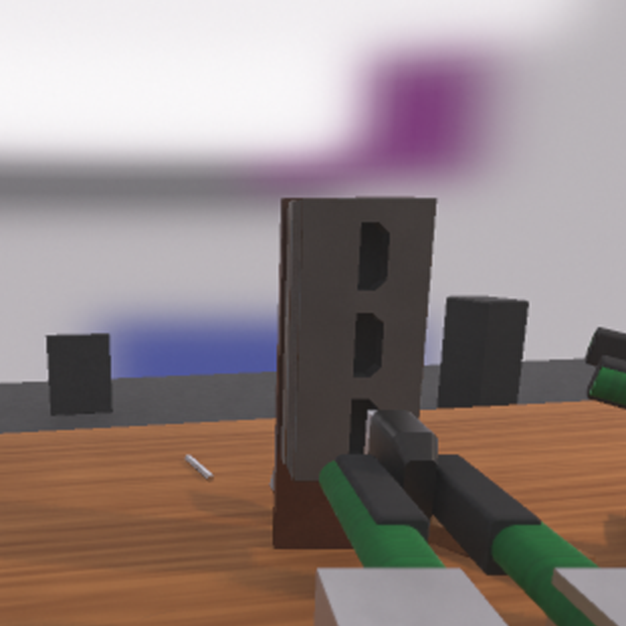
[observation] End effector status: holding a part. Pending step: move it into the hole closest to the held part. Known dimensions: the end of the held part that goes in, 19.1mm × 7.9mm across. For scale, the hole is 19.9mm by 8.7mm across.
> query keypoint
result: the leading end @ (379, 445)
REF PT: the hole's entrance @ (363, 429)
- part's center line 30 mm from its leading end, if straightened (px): (413, 482)
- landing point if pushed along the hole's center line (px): (350, 413)
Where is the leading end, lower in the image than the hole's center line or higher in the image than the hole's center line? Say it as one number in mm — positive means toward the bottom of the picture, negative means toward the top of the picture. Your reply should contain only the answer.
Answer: -5
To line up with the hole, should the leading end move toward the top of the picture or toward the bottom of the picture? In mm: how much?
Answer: down, 5 mm
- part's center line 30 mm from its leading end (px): (413, 486)
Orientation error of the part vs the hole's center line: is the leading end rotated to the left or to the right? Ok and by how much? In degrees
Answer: 0 deg
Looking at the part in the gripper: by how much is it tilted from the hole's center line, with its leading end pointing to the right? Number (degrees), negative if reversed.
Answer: 0
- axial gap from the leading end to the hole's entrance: 37 mm
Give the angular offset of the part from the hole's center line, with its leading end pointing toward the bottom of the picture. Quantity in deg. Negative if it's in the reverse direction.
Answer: -2
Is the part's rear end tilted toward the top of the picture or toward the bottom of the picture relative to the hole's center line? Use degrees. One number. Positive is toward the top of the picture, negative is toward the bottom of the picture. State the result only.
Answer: -2
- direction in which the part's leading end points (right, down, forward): [0.00, -0.30, 0.95]
